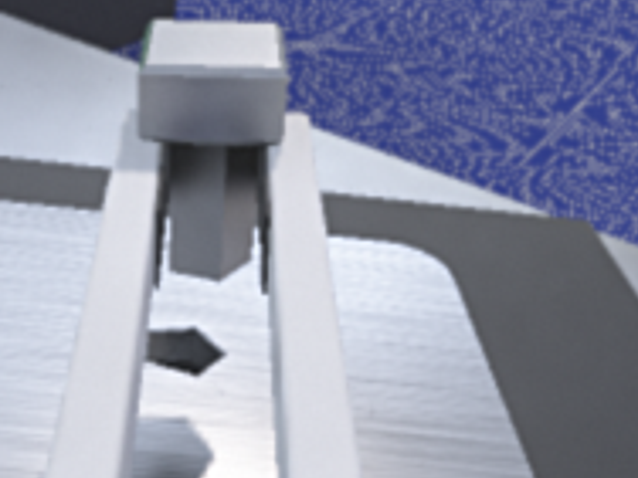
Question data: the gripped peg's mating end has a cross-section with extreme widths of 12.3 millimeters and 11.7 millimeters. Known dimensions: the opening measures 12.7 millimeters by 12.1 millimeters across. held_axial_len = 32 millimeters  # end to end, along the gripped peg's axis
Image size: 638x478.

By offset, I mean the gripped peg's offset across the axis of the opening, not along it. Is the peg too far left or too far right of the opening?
right

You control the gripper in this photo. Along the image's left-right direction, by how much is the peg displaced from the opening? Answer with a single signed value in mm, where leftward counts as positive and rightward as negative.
-1.5 mm

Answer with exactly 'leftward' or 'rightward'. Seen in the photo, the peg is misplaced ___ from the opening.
rightward

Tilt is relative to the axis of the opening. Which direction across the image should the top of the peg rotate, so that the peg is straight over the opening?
Right

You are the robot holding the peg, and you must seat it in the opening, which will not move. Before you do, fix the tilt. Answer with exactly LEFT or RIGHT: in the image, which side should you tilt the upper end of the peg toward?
RIGHT

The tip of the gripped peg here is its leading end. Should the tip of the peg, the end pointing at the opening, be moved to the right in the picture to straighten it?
No

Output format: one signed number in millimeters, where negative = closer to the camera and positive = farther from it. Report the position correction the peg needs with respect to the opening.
6.4

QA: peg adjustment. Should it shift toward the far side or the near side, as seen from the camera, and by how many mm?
Far side, 6.4 mm

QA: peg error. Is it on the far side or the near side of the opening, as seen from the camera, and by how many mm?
Near side, 6.4 mm
